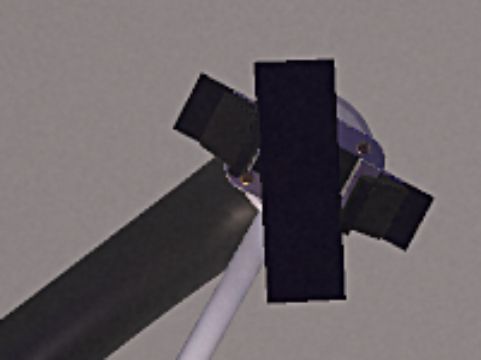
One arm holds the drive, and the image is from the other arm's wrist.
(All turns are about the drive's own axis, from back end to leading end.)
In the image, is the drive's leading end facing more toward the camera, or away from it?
toward
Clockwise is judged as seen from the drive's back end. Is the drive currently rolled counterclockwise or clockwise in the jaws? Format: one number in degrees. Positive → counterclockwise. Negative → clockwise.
-31
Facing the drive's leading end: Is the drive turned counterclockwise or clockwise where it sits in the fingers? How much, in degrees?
31° counterclockwise
